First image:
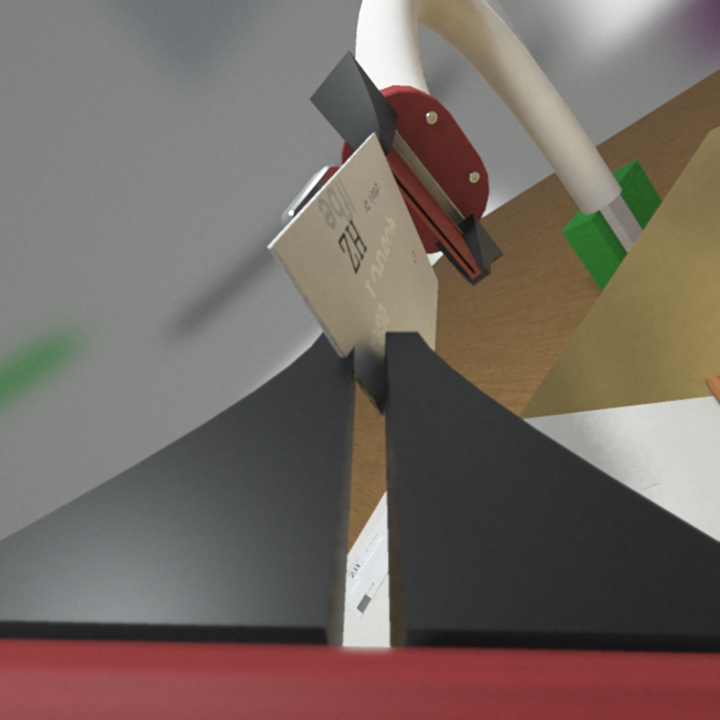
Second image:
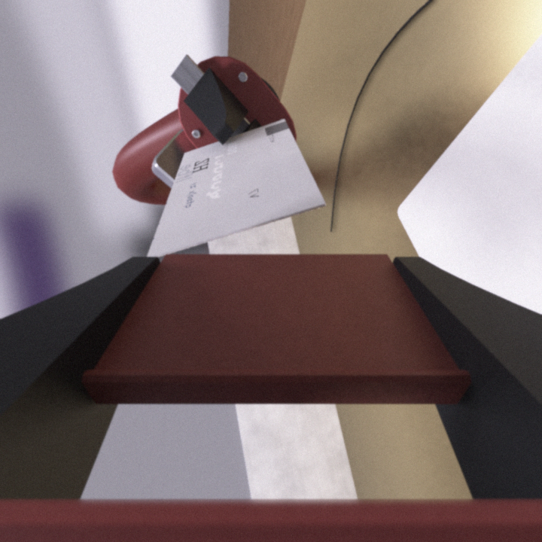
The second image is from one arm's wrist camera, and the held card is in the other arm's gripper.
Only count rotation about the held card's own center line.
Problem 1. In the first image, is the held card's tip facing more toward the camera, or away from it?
Away
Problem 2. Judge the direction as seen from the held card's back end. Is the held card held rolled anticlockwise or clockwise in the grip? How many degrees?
Anticlockwise, 27.5°
